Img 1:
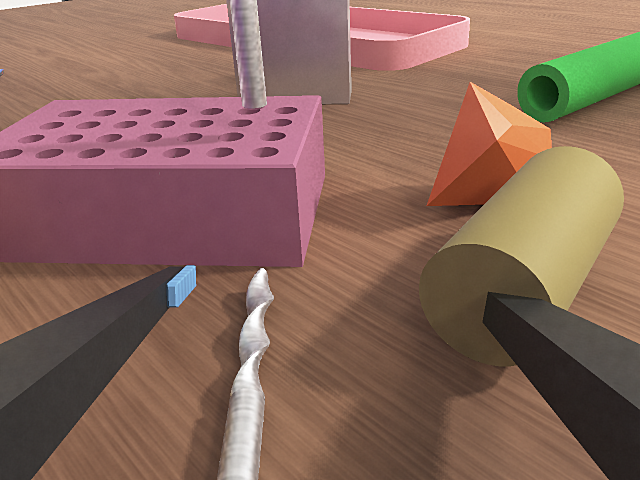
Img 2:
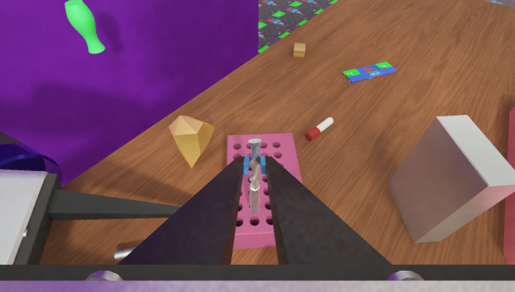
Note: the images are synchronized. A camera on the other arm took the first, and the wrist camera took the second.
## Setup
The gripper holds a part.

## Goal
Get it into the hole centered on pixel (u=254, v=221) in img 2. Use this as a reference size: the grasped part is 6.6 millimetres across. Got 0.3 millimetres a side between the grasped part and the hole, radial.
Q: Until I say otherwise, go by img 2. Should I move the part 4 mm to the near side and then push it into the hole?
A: Yes. It's already straight, so go ahead.
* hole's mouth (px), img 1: [272, 136]
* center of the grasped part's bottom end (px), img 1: [254, 107]
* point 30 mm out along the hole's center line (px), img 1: [262, 20]
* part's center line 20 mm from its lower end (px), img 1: [246, 28]
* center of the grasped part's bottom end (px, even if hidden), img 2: [254, 210]
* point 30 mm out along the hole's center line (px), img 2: [254, 201]
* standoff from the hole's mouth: 8 mm
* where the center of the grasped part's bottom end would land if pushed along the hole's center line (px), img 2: [254, 215]
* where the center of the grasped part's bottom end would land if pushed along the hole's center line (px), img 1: [257, 136]
